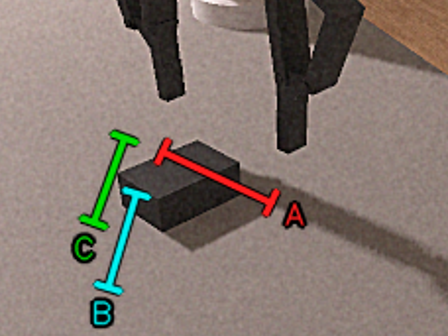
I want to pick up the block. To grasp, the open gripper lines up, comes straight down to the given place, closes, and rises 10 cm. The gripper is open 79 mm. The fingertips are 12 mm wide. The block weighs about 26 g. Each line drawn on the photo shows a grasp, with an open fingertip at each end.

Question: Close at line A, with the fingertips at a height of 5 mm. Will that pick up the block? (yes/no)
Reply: yes
